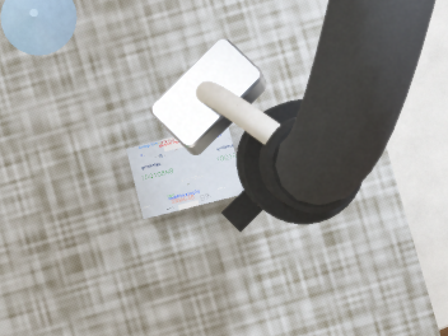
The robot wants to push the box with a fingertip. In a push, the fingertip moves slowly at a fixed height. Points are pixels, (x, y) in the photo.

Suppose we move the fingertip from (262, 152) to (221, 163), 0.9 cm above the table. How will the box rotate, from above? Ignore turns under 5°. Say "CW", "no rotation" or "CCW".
no rotation
